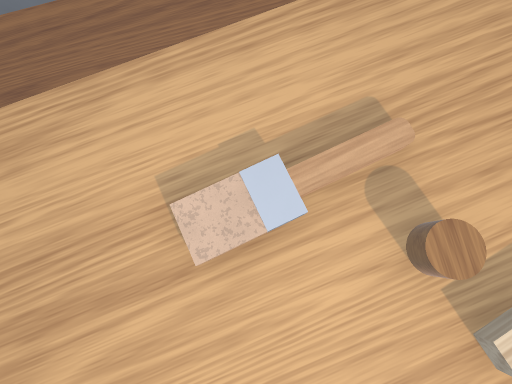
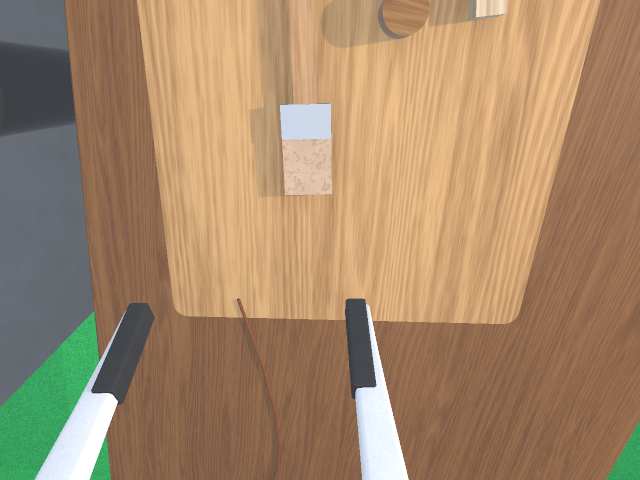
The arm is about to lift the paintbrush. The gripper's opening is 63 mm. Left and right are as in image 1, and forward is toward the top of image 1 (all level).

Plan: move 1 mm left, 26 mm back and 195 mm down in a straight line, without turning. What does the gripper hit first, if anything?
Nothing
